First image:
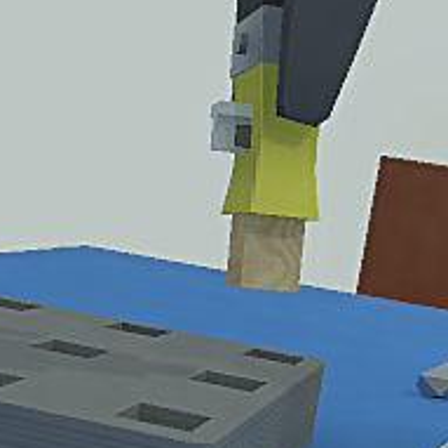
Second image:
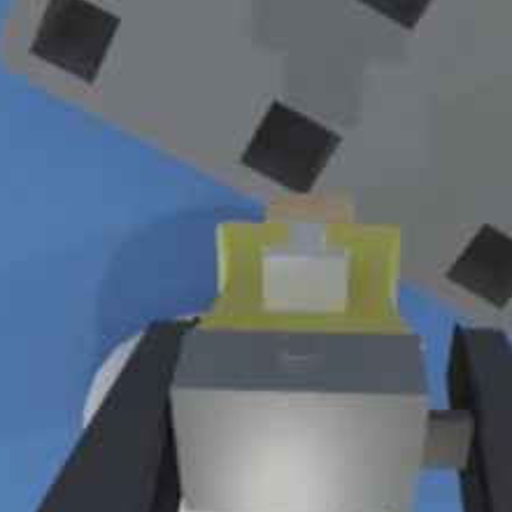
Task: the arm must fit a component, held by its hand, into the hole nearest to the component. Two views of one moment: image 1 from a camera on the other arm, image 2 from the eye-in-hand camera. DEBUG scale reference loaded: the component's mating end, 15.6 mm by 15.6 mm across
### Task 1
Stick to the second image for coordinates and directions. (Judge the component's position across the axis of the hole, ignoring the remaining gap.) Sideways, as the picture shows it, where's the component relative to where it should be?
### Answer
Too far right
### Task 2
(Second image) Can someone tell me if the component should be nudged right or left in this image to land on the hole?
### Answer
It should be nudged left.
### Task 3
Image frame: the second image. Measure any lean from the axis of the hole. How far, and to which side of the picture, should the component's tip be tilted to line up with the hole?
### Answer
4° to the right
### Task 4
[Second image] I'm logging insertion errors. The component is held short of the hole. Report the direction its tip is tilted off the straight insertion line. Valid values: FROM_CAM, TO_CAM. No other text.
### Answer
FROM_CAM
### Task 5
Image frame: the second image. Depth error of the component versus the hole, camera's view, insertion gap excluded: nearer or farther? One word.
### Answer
farther
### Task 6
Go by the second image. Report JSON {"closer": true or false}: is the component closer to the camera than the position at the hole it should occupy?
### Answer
{"closer": false}
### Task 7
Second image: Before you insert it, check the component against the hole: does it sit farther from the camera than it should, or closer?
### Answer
Farther
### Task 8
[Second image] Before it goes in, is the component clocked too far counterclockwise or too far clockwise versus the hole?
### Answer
counterclockwise
